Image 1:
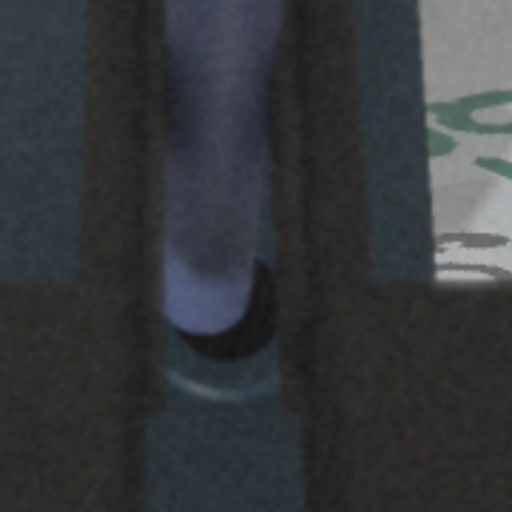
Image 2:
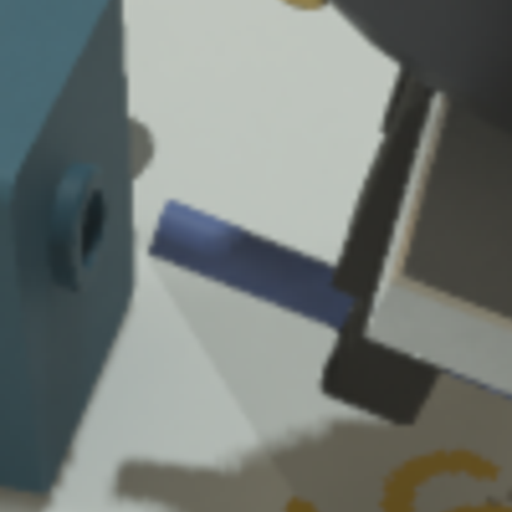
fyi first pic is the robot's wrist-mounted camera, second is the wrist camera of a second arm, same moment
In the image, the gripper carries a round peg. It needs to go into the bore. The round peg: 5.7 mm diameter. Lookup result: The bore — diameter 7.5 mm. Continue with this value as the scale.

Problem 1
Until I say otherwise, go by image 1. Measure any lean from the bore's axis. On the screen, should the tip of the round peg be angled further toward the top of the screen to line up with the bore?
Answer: Yes
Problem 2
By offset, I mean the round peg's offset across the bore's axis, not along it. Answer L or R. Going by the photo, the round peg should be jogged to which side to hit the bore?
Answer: R
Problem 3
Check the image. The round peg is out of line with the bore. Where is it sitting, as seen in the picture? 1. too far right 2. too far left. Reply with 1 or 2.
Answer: 2
